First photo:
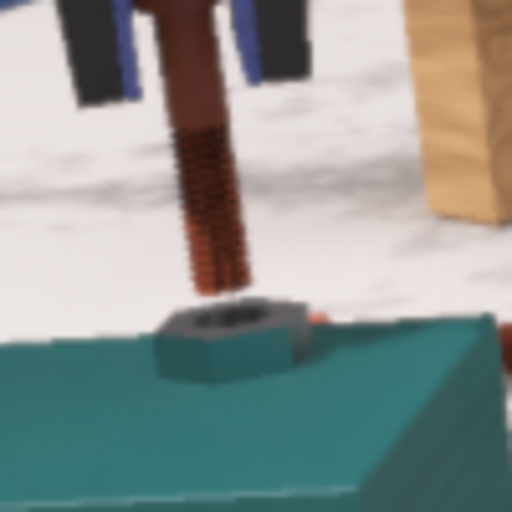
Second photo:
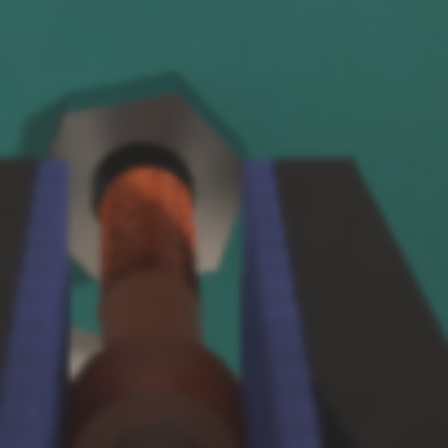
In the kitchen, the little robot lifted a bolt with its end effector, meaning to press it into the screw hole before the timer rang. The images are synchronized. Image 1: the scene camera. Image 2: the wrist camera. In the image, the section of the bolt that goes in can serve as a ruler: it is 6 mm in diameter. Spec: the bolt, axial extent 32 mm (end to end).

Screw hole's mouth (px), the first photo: (230, 317)
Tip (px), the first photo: (223, 288)
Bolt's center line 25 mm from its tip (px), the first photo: (184, 20)
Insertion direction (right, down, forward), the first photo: [0.13, 0.97, 0.21]
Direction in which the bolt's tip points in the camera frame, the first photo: [0.14, 0.97, 0.20]
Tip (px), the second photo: (146, 209)
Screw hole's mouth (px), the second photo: (141, 193)
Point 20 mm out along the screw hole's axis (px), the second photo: (142, 330)
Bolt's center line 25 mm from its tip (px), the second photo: (153, 399)
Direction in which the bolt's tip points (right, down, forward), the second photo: [-0.02, -0.28, 0.96]
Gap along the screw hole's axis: 3 mm
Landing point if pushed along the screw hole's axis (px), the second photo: (146, 192)
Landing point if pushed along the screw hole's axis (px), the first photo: (227, 318)

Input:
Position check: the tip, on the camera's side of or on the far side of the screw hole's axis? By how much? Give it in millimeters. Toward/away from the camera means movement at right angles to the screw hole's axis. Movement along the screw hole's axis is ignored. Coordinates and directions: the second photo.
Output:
0 mm

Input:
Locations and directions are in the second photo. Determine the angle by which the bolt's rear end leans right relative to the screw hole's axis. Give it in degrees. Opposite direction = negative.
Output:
1

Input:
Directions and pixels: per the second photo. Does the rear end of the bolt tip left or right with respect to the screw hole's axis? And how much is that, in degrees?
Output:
Right, 1 degree

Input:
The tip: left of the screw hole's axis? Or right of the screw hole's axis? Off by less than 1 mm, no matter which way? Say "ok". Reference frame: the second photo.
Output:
ok
